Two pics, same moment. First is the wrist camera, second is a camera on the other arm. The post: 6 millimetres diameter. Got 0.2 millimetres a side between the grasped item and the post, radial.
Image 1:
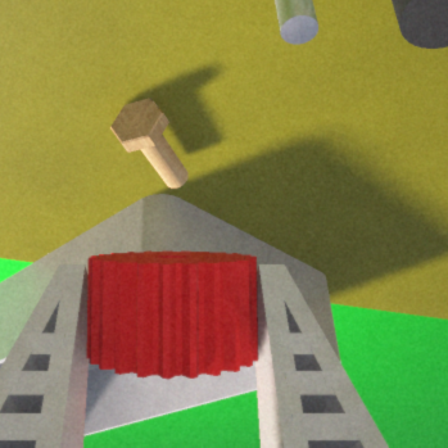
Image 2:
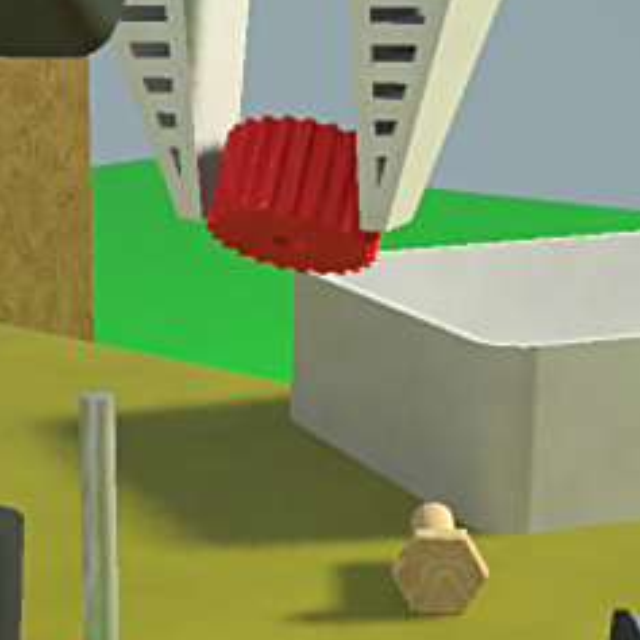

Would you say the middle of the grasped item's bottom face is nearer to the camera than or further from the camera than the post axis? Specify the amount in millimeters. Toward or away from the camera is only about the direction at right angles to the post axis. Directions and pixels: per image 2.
further, 22.8 mm
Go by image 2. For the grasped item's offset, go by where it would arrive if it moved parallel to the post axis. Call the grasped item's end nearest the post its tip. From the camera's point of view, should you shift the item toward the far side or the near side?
The near side
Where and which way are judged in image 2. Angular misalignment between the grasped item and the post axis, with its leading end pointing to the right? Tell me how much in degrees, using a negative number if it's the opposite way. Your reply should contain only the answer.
-13
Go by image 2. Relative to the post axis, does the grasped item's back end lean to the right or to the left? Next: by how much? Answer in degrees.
right, 13°
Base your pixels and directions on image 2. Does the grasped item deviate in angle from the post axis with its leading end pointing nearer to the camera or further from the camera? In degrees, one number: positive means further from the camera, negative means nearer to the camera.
-29
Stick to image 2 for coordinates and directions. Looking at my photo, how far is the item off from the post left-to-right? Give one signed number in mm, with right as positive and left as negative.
+33.8 mm
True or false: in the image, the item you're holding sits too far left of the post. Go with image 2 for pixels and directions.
False
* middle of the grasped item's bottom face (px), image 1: [172, 256]
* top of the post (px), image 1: [299, 30]
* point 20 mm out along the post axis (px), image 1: [319, 126]
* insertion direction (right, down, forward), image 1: [0.00, -0.78, 0.62]
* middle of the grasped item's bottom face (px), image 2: [289, 243]
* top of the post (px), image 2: [96, 395]
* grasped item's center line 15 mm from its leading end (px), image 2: [308, 165]
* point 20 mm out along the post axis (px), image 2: [94, 279]
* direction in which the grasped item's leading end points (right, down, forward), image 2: [-0.24, 0.96, -0.17]
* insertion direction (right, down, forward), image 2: [0.03, 0.95, 0.31]
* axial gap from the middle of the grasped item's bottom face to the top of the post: 21.8 mm
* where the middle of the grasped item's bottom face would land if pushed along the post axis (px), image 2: [288, 363]
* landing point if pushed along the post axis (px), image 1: [172, 161]
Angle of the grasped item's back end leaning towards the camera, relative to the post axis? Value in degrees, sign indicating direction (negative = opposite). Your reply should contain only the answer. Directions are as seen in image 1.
-31
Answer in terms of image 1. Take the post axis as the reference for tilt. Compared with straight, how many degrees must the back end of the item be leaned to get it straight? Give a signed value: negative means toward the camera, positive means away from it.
-31°
